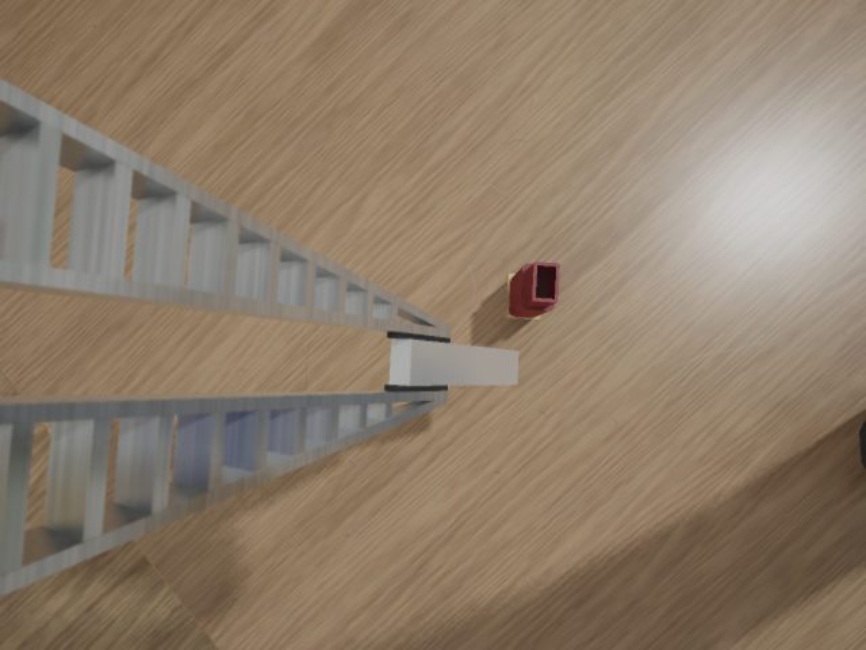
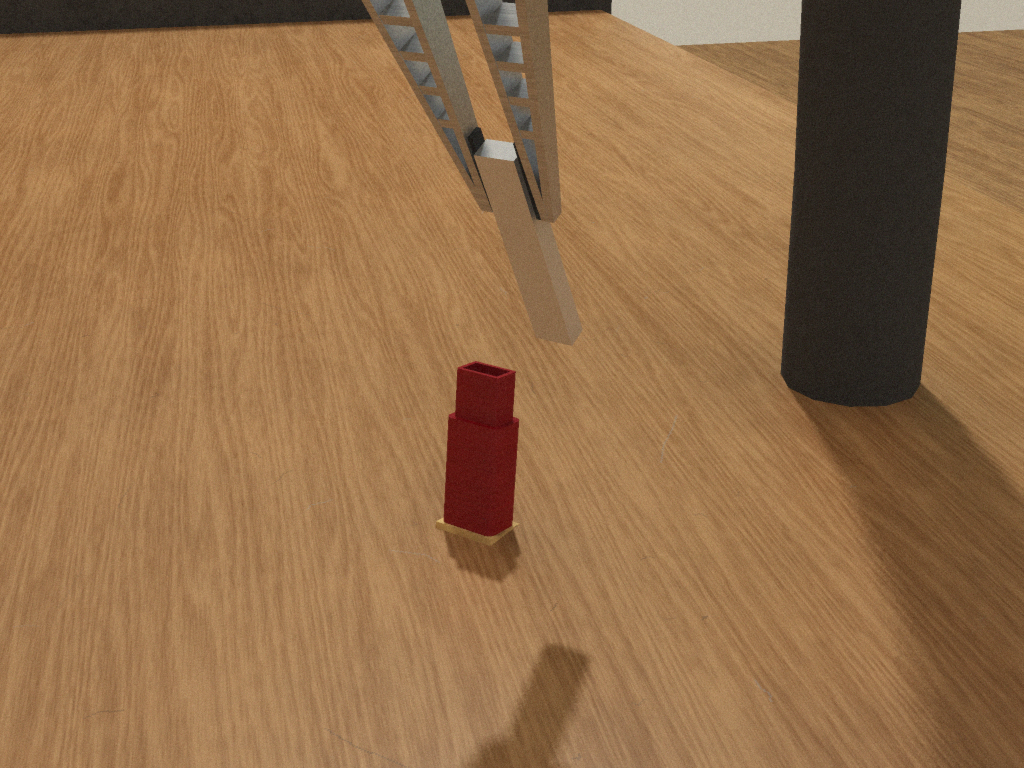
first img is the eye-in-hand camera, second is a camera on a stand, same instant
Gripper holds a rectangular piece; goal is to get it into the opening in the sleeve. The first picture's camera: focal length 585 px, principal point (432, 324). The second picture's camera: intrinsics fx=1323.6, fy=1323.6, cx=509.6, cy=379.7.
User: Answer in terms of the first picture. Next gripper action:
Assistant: Swing the rectangular piece's rear end 33.3° to the right, pivoting on its leading end. Move the rectangular piece 17 mm to the right and 33 mm toward the top of the picture. Then push it straight in.
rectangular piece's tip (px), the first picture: (509, 367)
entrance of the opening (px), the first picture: (546, 282)
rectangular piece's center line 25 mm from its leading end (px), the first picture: (475, 365)
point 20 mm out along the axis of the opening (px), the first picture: (557, 274)
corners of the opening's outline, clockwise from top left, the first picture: (537, 265), (556, 266), (554, 299), (535, 297)
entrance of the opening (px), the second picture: (486, 369)
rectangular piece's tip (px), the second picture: (559, 333)
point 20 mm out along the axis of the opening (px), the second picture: (490, 306)
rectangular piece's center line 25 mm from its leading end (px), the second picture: (538, 268)
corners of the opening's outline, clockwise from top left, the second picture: (462, 367), (476, 362), (510, 371), (496, 376)
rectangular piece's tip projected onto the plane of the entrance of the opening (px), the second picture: (554, 406)
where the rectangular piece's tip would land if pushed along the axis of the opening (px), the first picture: (501, 366)
